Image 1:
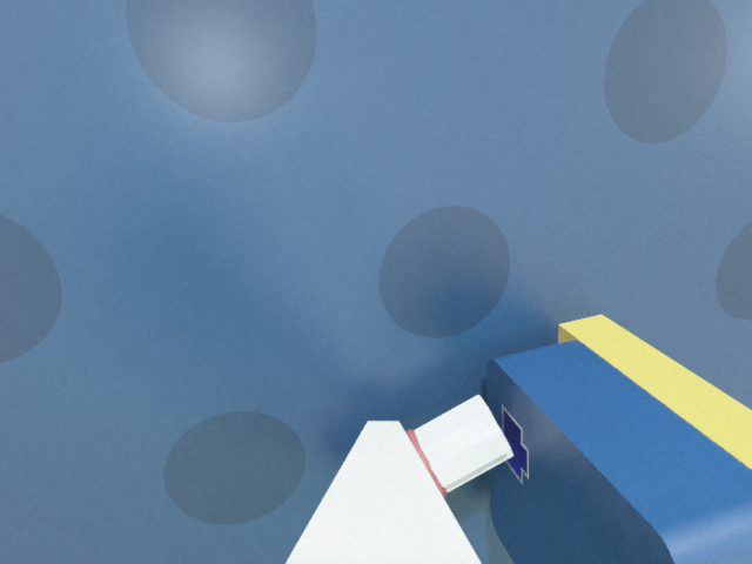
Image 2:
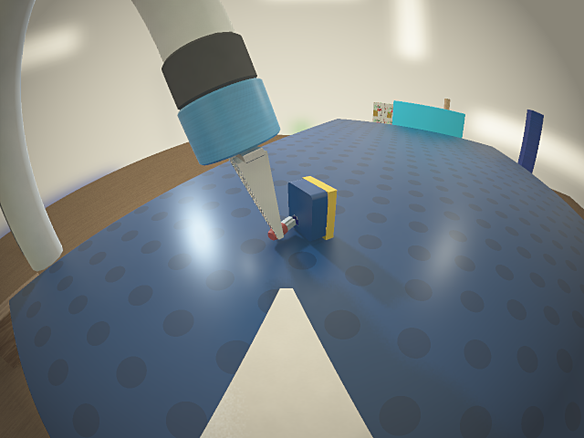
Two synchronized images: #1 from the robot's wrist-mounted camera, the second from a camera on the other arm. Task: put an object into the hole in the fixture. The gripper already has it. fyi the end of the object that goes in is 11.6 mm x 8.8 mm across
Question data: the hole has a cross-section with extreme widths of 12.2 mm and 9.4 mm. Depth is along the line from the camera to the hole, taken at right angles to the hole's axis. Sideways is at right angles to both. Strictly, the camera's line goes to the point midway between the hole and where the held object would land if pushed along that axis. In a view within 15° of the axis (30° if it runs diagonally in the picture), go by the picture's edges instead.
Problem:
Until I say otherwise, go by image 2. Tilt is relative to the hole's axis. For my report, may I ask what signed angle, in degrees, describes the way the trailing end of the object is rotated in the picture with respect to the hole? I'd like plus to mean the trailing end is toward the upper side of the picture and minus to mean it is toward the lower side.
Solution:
-16°
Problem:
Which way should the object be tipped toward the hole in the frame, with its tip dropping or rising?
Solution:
dropping
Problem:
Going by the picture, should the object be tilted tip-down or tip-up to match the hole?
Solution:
tip-down
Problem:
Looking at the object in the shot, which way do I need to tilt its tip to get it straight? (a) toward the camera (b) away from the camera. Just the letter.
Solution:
a
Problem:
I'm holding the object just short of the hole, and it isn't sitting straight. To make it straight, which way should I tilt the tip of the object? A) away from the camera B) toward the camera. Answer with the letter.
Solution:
B
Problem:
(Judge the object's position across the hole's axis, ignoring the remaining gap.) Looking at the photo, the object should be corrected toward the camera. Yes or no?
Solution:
Yes
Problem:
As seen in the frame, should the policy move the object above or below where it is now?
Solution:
Below
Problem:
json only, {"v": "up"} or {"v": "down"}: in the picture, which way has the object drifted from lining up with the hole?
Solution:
{"v": "up"}
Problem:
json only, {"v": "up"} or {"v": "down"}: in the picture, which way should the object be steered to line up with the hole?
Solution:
{"v": "down"}
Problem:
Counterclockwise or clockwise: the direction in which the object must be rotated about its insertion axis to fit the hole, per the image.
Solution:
clockwise
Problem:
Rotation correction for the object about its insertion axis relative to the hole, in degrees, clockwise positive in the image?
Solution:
+6
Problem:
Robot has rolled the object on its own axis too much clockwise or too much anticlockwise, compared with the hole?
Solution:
anticlockwise
